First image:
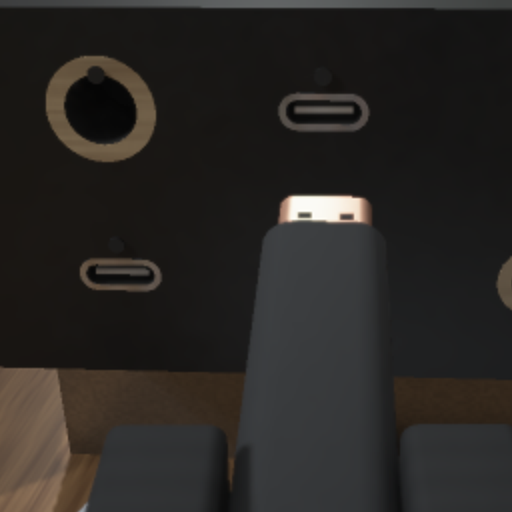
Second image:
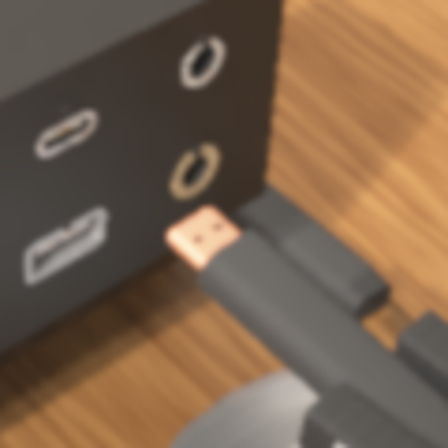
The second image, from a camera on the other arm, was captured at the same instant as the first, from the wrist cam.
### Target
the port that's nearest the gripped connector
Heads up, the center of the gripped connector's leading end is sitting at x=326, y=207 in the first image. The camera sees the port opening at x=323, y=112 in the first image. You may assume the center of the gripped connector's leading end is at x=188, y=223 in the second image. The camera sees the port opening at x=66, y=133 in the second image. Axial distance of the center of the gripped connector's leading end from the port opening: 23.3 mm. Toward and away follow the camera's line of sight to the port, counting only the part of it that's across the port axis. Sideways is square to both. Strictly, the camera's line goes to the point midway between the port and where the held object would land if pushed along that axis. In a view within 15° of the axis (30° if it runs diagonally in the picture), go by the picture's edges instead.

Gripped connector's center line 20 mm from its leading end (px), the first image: x=320, y=354
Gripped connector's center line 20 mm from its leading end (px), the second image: x=296, y=320
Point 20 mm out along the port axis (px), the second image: x=162, y=209
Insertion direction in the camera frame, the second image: [-0.69, -0.49, 0.53]
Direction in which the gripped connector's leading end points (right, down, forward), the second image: [-0.70, -0.58, 0.41]
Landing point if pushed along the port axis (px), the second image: x=76, y=134
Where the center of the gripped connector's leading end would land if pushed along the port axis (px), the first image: x=339, y=122

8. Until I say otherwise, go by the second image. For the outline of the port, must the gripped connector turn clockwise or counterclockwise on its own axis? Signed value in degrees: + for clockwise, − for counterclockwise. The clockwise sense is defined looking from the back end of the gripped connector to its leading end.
-1.5

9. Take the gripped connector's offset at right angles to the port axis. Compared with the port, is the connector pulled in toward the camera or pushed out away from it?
Pushed out

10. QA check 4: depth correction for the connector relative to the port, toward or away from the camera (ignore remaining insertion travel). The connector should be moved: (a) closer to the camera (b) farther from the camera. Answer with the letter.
a

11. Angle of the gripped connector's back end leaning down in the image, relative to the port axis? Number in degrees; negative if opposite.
3.3

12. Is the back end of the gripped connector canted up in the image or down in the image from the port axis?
Down

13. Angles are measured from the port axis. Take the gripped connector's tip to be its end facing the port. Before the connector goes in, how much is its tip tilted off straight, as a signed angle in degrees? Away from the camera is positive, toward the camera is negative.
-8.3°

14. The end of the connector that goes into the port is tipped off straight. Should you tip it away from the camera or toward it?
away
